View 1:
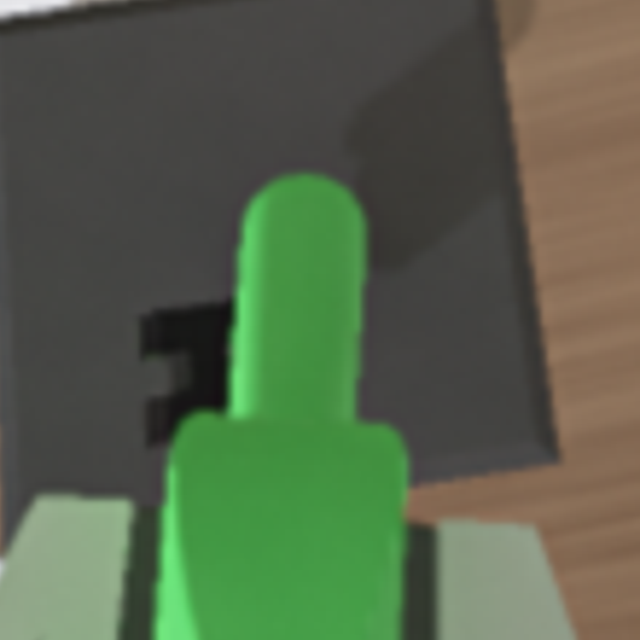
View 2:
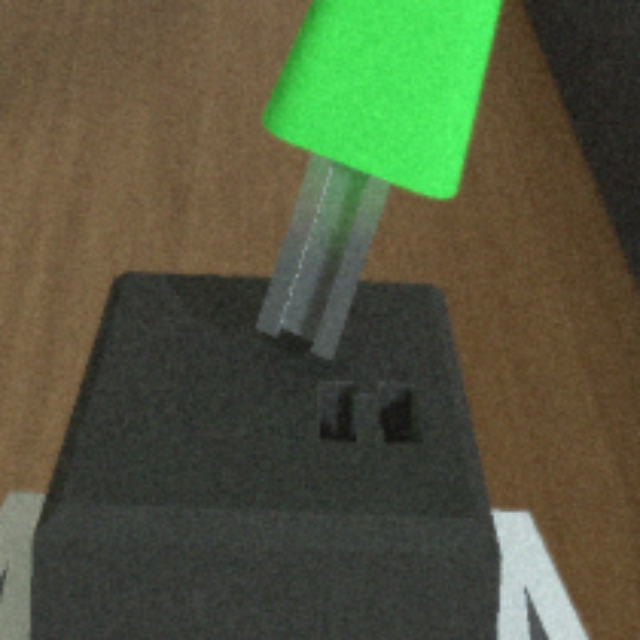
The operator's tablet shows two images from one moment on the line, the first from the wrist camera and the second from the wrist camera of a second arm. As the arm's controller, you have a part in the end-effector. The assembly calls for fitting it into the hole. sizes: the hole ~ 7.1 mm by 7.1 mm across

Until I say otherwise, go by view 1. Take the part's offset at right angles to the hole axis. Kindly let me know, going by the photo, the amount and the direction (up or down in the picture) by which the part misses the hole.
Up, 6 mm
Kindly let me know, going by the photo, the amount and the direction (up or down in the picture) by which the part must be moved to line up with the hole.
Down, 6 mm
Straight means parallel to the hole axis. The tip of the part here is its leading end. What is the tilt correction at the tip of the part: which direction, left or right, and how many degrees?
Right, 2°
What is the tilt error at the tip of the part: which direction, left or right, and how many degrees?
Left, 2°
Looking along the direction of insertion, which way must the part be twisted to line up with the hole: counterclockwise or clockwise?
counterclockwise
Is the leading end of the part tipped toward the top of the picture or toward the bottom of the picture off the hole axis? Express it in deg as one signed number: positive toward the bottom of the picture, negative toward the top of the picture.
-15
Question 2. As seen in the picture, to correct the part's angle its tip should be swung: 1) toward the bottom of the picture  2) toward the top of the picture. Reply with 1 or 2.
1
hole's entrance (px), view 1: (201, 369)
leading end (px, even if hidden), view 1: (302, 257)
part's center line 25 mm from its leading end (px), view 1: (293, 397)
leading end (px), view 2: (300, 326)
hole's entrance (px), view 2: (368, 410)
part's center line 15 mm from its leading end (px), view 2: (359, 147)
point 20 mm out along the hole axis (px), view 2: (381, 141)
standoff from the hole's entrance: 2 mm
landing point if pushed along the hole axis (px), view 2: (299, 356)
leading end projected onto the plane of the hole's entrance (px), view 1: (304, 258)
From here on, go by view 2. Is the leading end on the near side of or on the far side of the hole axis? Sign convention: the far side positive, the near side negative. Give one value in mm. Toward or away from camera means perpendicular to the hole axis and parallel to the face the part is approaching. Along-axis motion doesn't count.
7
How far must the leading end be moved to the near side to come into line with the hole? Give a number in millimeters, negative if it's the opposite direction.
7
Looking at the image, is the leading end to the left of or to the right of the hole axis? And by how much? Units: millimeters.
5 mm left
